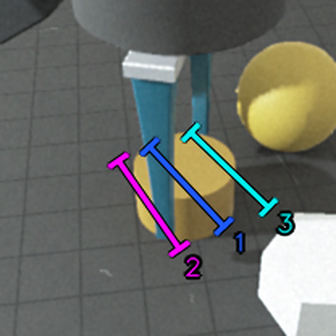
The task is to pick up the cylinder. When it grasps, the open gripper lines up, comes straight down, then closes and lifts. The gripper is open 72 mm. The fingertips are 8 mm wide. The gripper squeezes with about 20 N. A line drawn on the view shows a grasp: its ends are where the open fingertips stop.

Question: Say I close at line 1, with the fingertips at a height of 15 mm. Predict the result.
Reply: It's held firmly, and lifts cleanly.
